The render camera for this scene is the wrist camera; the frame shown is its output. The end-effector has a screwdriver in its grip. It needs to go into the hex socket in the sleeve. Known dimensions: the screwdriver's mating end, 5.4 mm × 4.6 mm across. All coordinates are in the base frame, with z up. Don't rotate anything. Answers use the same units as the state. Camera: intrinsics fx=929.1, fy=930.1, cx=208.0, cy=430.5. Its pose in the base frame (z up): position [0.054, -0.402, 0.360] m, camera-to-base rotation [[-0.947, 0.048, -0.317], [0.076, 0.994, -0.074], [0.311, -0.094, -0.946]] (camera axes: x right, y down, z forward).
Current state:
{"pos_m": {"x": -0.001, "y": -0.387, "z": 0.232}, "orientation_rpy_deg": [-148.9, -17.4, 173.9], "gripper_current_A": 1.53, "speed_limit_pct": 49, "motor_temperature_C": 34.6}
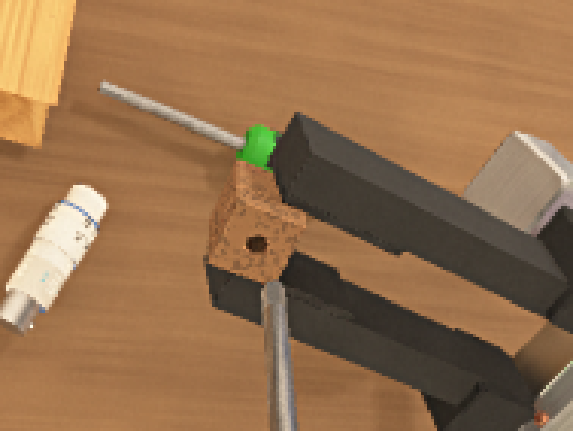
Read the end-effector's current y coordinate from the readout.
-0.387 m
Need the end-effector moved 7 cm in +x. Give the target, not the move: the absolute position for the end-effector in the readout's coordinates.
{"x": 0.069, "y": -0.387, "z": 0.232}
